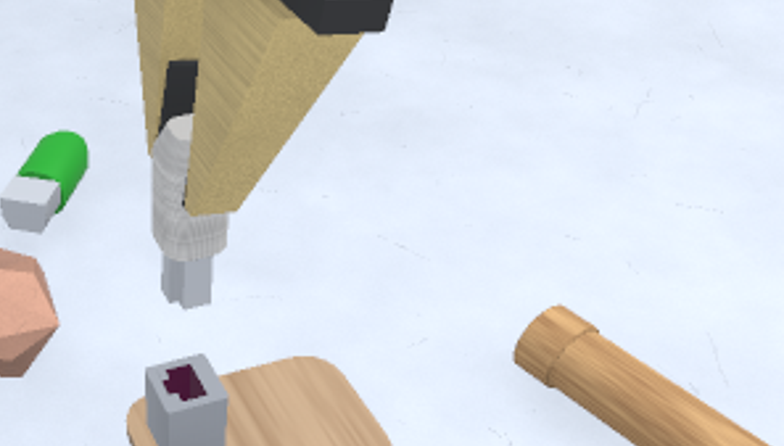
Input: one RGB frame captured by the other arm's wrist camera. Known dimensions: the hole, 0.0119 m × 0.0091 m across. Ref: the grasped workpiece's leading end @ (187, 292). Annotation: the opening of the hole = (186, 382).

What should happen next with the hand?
It's lined up and straight, so slide it straight in.
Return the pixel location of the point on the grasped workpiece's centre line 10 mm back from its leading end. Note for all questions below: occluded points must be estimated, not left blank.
(188, 257)
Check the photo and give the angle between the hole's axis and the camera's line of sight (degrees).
45.0 degrees
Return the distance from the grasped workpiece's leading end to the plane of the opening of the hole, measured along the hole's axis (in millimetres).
29.3 mm
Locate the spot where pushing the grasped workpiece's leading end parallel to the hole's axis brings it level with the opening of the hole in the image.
(185, 382)
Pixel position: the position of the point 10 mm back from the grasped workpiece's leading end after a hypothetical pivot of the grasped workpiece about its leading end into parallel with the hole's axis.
(188, 257)
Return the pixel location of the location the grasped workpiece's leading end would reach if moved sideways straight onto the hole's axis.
(188, 292)
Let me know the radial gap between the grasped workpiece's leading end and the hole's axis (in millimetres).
0.1 mm
